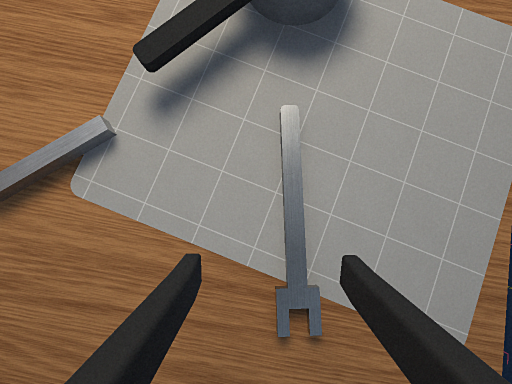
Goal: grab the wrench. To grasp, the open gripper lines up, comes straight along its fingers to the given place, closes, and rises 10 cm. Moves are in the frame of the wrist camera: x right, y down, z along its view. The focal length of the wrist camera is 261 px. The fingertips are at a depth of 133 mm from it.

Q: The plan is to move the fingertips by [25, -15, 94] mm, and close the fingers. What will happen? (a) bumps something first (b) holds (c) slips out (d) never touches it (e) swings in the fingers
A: d

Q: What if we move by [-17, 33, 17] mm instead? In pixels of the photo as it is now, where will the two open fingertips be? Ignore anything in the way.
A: [178, 317] and [301, 318]

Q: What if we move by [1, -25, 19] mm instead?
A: [209, 216] and [331, 218]
